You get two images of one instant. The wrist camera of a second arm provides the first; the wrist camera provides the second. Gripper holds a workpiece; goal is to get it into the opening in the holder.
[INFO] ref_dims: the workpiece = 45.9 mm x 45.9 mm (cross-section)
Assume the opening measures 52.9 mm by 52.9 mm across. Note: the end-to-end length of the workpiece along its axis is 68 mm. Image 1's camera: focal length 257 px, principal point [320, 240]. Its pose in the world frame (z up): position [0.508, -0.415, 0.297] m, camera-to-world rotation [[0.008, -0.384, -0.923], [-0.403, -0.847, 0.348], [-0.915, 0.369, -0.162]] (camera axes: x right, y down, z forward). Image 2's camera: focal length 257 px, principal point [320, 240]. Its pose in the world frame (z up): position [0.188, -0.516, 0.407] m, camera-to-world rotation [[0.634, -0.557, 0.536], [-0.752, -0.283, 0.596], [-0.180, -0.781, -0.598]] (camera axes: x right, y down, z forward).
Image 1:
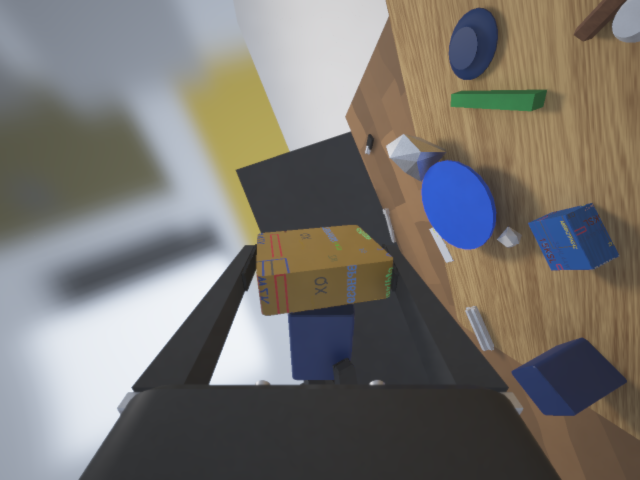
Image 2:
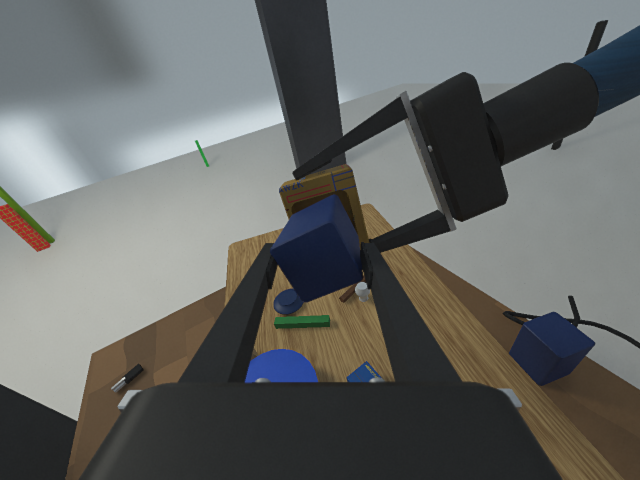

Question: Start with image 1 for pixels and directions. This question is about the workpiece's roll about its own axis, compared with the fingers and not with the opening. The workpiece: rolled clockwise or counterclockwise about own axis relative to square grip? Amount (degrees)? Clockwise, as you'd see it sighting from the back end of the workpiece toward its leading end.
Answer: 28° counterclockwise
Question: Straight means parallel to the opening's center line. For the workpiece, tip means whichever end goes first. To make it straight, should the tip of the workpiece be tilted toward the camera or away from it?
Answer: The tip should be tilted 5° away from the camera.
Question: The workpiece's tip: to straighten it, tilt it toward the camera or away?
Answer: Away, by 5°.
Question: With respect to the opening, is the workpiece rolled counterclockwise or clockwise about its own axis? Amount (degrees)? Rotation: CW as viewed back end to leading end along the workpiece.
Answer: 12° counterclockwise
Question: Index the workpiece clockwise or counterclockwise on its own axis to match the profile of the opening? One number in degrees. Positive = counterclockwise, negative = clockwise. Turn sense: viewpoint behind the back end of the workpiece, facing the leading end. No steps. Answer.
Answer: -12
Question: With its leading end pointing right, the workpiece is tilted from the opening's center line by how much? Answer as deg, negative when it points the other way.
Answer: +1
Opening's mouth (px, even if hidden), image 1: [322, 278]
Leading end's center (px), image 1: [321, 293]
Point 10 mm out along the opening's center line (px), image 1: [322, 289]
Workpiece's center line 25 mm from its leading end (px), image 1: [320, 318]
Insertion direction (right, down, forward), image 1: [-0.02, -0.93, -0.38]
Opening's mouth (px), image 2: [325, 223]
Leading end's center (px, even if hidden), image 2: [324, 227]
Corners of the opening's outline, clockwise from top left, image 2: [289, 204], [346, 187], [359, 241], [306, 255]
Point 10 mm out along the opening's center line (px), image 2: [325, 227]
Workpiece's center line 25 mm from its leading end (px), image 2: [322, 238]
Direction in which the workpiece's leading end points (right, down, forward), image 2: [0.09, -0.39, 0.91]
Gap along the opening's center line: 13.6 mm
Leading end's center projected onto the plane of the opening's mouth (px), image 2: [324, 222]
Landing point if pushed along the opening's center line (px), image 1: [320, 277]
